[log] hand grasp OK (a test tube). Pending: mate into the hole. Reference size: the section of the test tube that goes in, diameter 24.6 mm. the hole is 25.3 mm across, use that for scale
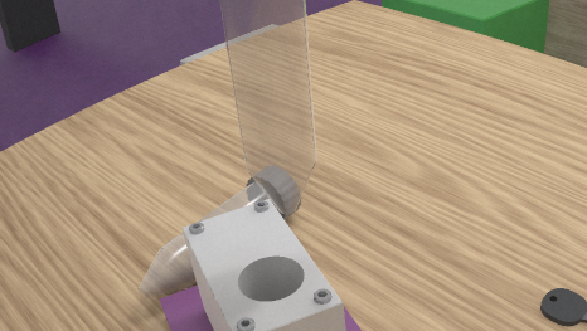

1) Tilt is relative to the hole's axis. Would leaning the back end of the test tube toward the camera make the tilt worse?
Yes
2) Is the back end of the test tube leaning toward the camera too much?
Yes
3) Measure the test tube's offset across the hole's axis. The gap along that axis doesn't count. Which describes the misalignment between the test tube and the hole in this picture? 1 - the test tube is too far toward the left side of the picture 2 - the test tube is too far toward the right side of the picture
2
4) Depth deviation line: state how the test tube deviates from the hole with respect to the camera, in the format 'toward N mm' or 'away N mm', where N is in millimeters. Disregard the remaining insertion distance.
away 10.1 mm
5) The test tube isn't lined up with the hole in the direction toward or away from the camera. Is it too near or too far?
Too far
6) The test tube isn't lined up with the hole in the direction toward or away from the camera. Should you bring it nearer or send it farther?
Nearer
